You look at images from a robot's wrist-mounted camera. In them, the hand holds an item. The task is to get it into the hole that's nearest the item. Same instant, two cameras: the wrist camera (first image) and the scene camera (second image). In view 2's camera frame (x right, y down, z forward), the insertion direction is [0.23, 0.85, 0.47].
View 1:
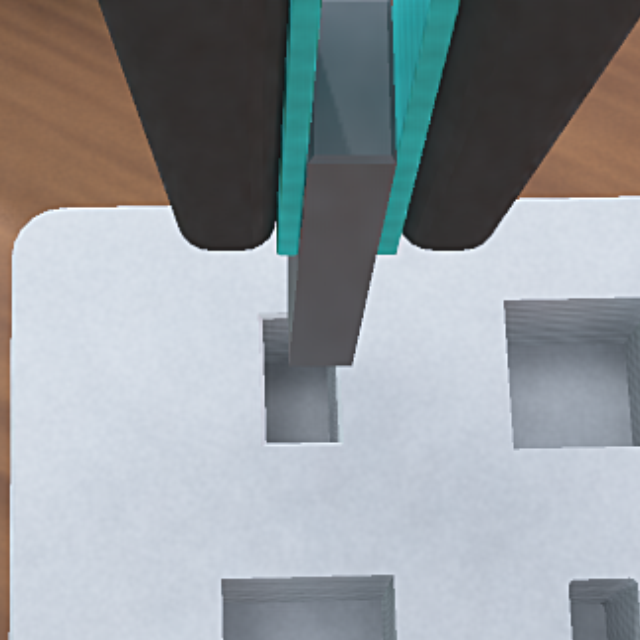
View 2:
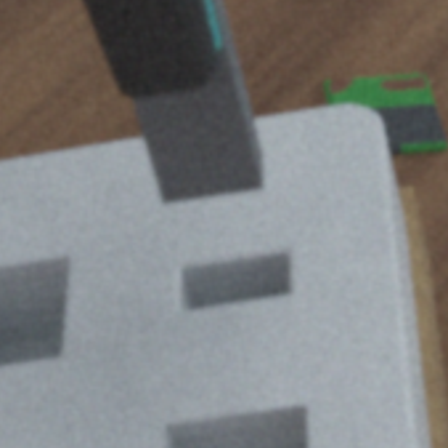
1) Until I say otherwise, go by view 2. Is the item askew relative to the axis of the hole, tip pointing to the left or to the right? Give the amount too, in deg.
0°

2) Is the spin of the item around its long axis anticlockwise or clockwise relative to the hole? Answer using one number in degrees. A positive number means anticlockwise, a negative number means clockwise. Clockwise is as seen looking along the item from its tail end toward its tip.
-1

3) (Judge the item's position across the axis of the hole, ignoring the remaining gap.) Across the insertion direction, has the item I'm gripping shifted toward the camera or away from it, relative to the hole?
It has shifted toward the camera.

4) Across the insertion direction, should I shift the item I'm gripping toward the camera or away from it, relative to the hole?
I should shift it away from the camera.

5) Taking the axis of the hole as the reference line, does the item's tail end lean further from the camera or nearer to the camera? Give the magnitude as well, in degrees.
0°
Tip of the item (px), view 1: x=318, y=306
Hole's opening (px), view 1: x=300, y=378
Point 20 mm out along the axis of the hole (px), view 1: x=311, y=290
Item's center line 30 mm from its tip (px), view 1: x=345, y=114
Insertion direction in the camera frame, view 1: [-0.01, 0.19, 0.98]
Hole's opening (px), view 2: x=234, y=278
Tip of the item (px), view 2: x=214, y=182
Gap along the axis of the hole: 14.7 mm
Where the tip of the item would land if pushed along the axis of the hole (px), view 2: x=242, y=283
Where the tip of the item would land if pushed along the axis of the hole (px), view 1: x=310, y=368

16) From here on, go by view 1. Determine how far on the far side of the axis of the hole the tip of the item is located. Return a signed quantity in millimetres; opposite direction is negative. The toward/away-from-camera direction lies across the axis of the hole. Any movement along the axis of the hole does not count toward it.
+1.1
